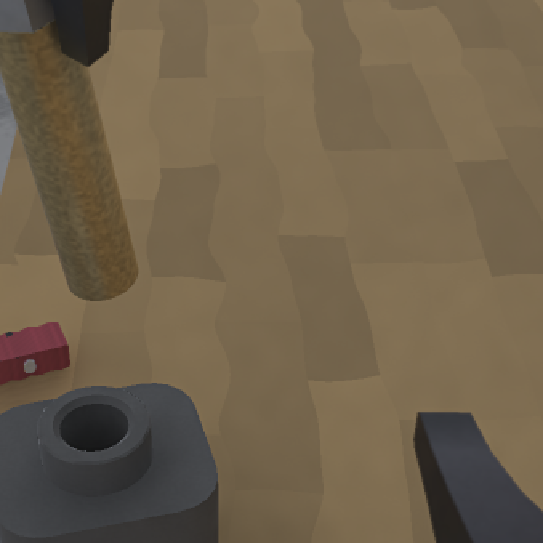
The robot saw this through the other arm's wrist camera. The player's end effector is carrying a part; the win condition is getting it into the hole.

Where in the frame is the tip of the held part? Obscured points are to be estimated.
(102, 275)

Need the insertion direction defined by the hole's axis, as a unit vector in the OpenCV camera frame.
[0.03, 0.77, 0.64]

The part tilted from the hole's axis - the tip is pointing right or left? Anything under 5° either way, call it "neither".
Right

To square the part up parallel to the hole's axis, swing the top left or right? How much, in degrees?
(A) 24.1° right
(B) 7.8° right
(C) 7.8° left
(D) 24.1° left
B

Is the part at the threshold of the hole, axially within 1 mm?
No

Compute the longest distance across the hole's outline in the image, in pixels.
69

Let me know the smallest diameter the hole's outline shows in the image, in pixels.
47

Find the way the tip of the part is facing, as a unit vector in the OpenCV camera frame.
[0.15, 0.67, 0.73]

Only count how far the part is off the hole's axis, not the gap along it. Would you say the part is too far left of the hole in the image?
No

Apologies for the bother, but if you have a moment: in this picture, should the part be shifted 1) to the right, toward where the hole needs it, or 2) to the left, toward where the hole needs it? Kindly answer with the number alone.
2

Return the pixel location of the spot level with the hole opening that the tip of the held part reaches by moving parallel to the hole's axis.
(114, 399)

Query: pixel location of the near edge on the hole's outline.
(95, 446)

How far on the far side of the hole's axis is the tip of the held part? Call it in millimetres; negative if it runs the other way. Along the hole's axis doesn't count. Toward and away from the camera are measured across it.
+5.8

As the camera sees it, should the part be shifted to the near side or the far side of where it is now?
the near side

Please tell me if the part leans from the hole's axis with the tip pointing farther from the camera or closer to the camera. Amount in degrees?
7.0° farther

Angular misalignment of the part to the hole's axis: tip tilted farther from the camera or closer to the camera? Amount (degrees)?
7.0° farther

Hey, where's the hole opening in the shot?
(93, 422)

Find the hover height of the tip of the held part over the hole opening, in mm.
28.7

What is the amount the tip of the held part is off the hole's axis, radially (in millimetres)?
7.2

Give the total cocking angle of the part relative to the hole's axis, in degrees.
10.5
